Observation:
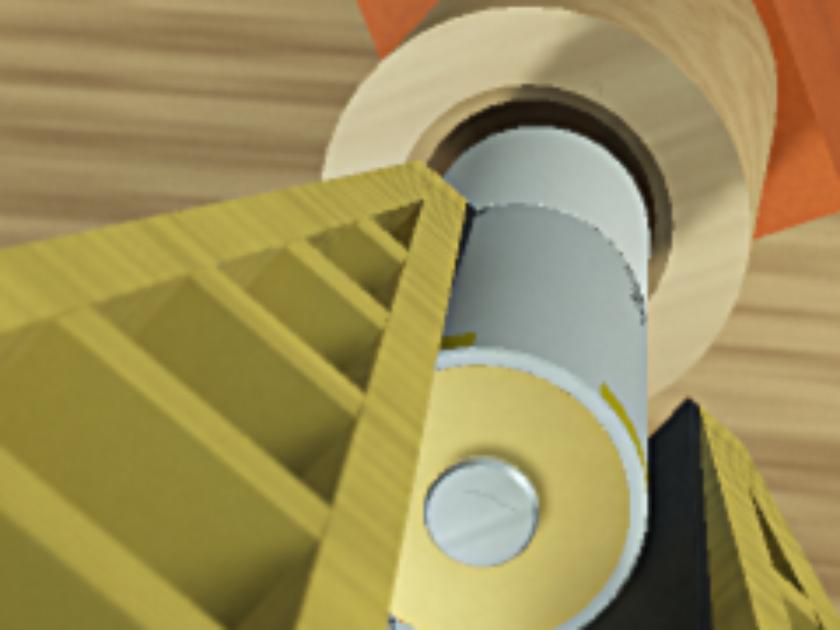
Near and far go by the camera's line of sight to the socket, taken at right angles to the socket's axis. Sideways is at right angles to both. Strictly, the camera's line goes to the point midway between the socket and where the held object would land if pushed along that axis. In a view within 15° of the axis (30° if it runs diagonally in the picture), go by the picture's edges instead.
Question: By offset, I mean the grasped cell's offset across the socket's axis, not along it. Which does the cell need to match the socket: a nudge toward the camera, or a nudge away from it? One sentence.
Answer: It needs a nudge away from the camera.

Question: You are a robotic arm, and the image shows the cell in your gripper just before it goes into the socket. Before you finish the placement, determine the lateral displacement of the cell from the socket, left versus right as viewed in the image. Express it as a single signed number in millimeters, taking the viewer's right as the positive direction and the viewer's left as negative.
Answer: +1 mm

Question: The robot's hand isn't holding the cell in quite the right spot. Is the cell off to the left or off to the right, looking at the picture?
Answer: It's off to the right.

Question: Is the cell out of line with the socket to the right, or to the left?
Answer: right

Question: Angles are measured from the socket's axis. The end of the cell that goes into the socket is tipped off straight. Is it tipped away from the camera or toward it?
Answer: away

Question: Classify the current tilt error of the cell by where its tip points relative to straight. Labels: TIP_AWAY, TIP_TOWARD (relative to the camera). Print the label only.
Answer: TIP_AWAY

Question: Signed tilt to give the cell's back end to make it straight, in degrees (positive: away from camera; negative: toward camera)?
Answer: +5.9°

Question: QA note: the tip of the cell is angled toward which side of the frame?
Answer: Left
